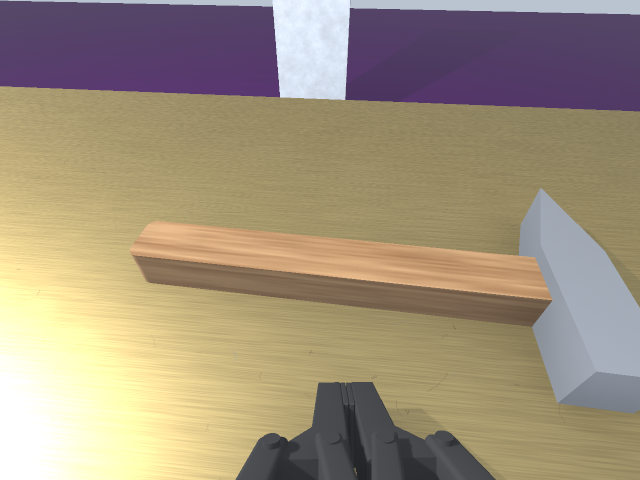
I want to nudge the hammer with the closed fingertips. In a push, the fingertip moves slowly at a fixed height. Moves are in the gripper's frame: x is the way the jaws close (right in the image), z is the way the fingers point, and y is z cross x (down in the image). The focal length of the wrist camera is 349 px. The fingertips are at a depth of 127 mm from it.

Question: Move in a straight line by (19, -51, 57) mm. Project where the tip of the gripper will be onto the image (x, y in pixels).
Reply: (372, 256)

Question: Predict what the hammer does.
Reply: It slides, and turns clockwise by about 25° (seen from above).

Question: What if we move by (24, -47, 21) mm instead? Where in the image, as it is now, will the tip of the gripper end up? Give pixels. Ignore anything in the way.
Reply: (398, 272)

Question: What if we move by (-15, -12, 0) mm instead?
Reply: (304, 379)
